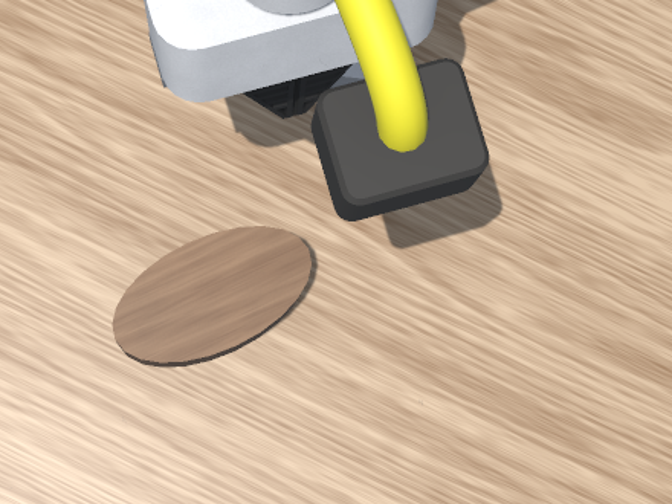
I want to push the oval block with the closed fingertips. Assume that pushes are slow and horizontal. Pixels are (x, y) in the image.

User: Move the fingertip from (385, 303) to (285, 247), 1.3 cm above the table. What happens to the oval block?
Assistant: It slides, and turns counterclockwise by about 25° (seen from above).

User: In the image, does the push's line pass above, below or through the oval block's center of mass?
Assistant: Above it

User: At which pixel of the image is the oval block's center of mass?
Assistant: (211, 298)
